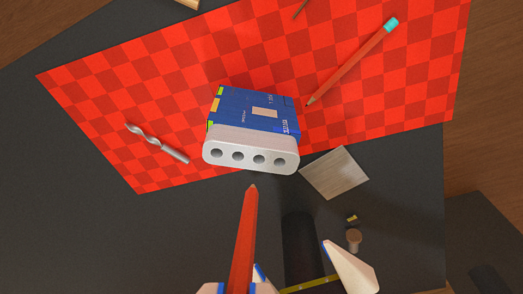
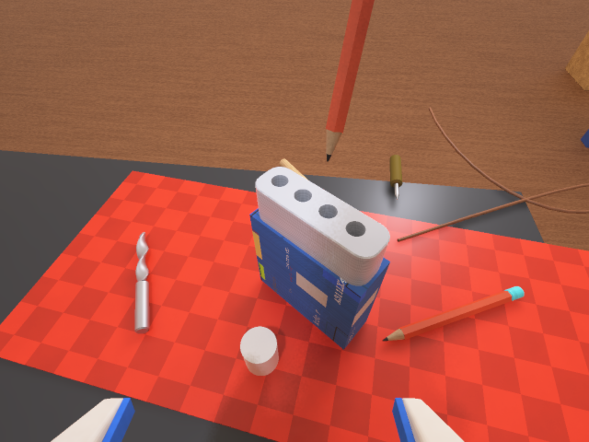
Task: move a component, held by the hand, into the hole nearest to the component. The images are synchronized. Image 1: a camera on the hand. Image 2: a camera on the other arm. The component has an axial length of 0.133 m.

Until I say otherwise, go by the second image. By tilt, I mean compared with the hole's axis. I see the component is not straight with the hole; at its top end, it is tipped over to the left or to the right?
It is tipped to the right.
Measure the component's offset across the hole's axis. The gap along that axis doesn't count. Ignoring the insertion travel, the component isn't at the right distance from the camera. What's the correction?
Bring it closer to the camera.
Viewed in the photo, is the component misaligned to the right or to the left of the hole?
Left
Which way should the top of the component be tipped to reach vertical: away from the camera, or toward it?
toward
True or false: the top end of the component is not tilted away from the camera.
False
